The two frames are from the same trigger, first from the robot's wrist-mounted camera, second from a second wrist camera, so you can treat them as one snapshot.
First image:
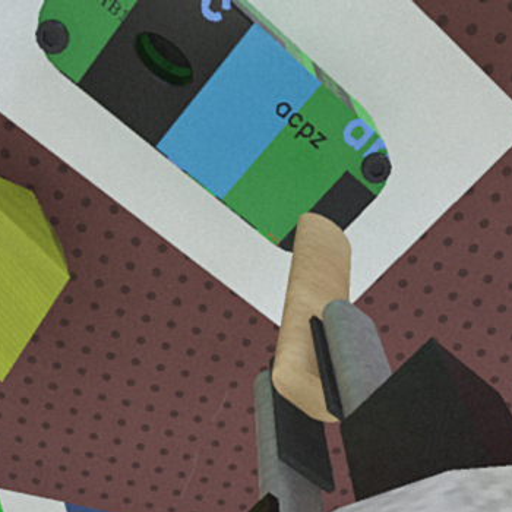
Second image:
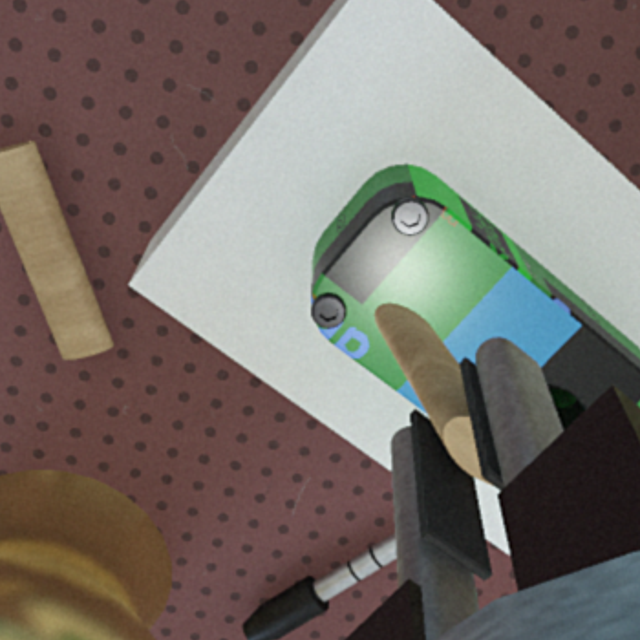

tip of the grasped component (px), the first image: (324, 236)
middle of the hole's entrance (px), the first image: (163, 60)
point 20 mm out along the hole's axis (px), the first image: (152, 79)
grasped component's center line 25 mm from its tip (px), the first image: (318, 301)
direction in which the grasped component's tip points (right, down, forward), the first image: [0.12, -0.57, 0.81]
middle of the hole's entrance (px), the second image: (561, 409)
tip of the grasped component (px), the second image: (407, 331)
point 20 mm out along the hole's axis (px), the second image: (583, 457)
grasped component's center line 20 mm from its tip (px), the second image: (432, 369)
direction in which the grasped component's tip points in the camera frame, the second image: [-0.17, -0.35, 0.92]
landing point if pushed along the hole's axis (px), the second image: (397, 276)
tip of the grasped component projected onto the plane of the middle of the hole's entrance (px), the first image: (316, 193)
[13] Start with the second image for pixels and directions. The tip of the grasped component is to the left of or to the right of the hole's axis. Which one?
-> left
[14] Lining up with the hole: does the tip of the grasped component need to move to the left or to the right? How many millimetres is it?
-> 21.9 mm right
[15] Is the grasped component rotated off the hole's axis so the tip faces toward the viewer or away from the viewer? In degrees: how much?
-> 3 deg away
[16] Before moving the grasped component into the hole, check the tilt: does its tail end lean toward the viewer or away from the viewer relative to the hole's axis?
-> toward
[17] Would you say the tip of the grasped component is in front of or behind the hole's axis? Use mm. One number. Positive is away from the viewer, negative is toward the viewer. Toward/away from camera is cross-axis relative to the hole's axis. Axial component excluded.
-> -38.8
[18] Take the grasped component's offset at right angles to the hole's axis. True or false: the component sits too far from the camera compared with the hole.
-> False
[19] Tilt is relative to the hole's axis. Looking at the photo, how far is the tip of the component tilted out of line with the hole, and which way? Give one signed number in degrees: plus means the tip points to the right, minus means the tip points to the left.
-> -8°
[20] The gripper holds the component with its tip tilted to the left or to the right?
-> The tip is tilted to the left.
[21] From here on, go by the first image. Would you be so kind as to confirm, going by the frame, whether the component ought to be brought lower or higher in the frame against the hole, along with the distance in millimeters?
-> Higher, 29.1 mm
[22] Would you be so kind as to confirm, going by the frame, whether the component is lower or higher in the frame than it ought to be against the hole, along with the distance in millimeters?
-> Lower, 29.1 mm
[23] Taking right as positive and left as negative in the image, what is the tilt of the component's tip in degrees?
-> 7°
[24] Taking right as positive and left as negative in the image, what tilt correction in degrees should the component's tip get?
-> -7°
